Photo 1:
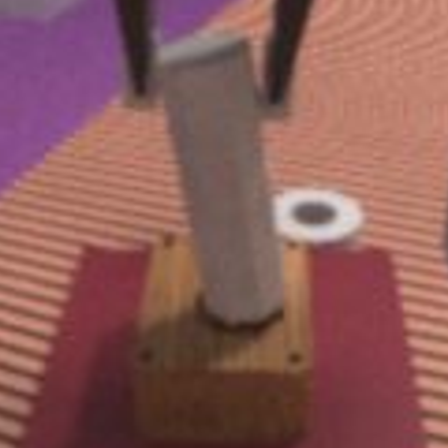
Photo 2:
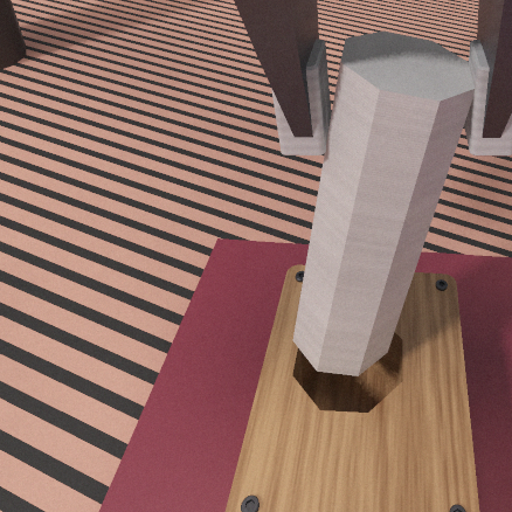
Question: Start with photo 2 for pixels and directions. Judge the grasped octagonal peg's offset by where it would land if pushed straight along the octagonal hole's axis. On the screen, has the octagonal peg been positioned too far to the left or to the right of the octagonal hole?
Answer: It has been positioned too far to the left.
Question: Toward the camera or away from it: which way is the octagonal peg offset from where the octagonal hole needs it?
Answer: Away
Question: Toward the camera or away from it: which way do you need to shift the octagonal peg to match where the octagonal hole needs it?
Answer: Toward
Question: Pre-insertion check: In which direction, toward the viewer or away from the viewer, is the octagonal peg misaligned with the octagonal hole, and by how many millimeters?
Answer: Away from the viewer, 4.1 mm
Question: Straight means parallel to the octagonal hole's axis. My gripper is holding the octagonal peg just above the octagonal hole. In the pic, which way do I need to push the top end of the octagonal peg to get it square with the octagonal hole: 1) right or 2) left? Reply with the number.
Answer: 2
